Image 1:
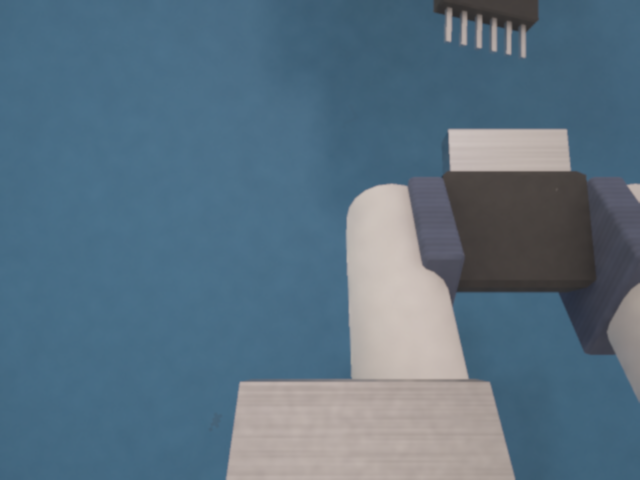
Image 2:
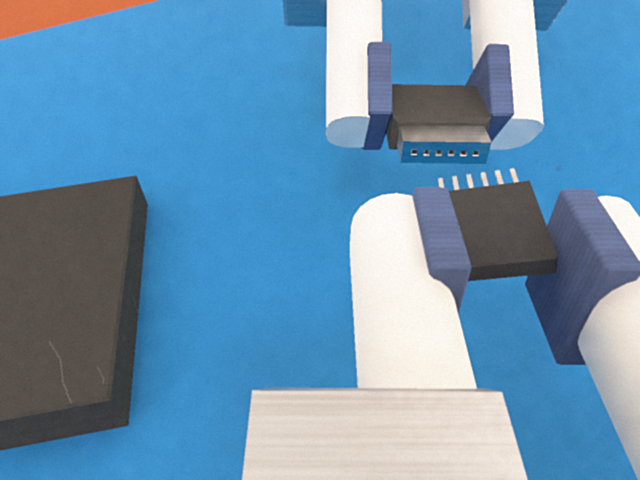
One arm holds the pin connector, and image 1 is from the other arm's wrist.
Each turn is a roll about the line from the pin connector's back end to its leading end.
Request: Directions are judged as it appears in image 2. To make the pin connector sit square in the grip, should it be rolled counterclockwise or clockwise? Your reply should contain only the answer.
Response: clockwise
